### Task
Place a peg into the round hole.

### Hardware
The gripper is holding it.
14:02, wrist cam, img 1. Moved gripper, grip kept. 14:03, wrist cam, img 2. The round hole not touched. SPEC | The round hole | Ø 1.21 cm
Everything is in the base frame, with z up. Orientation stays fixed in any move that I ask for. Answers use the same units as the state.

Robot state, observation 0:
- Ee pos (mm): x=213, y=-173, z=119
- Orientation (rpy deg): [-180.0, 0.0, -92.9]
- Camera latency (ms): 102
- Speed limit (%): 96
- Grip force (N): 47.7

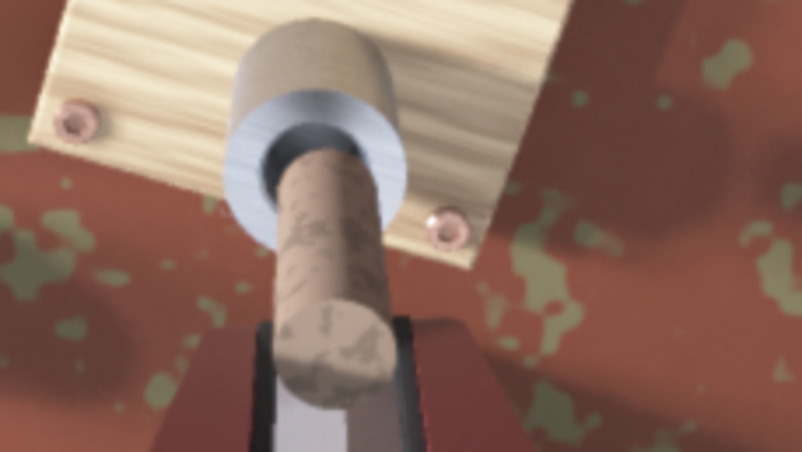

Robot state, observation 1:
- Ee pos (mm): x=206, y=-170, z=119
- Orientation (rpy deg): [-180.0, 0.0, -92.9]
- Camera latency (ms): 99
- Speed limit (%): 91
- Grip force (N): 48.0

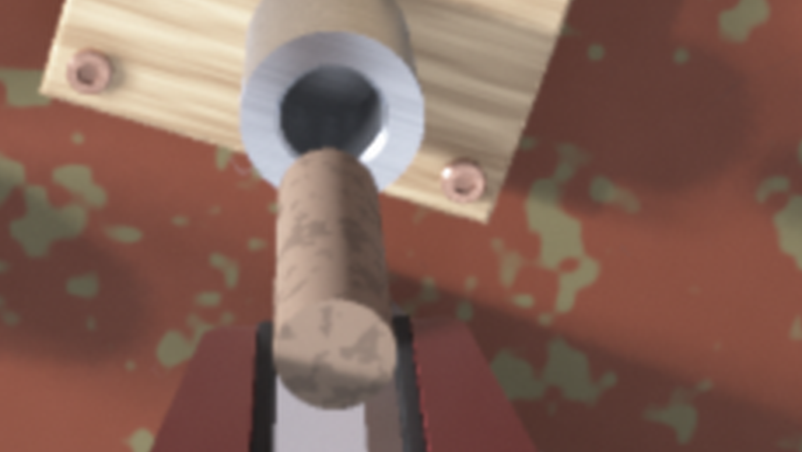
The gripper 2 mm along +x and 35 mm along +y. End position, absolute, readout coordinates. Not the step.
x=208, y=-135, z=119
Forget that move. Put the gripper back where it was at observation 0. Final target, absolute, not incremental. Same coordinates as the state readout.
x=213, y=-173, z=119
